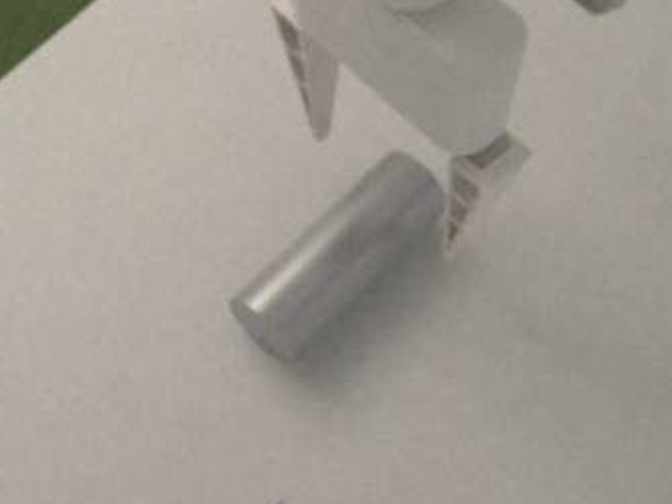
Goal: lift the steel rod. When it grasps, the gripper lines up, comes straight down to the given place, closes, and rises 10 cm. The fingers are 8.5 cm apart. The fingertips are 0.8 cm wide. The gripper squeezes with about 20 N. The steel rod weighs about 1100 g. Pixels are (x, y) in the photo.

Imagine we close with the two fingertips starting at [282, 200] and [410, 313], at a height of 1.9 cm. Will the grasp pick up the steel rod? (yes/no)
yes
